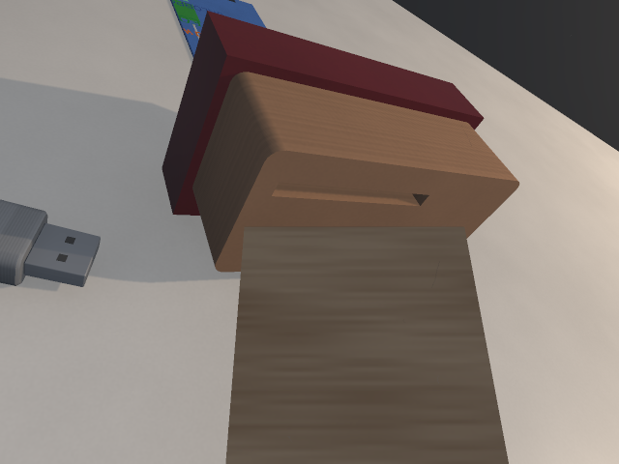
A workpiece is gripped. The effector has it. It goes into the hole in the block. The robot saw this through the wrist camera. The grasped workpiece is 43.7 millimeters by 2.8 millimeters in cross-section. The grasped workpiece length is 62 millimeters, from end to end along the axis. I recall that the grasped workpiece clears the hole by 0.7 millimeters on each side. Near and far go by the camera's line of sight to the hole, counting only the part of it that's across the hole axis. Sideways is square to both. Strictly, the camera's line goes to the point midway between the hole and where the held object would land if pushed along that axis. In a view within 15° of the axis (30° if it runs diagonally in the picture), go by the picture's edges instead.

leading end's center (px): (353, 229)
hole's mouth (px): (358, 195)
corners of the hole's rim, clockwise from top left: (278, 182), (429, 195), (420, 206), (271, 196)
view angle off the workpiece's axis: 62°
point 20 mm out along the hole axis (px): (396, 262)
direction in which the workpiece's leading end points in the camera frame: [0.00, -0.88, 0.47]
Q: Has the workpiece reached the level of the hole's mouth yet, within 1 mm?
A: no
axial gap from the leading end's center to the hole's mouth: 14 mm
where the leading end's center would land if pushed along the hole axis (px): (327, 180)
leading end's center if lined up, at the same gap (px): (384, 241)
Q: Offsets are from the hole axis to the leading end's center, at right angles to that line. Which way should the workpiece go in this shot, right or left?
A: It should go right.
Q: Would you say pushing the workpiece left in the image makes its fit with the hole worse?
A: Yes
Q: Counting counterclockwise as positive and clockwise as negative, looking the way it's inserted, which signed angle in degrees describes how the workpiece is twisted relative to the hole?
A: 28°
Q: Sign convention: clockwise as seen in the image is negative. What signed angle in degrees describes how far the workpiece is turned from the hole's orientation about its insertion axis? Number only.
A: 28
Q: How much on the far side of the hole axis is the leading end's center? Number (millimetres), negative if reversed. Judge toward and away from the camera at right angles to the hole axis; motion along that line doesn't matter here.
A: -11
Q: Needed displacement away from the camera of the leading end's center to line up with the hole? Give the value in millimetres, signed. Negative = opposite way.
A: 11
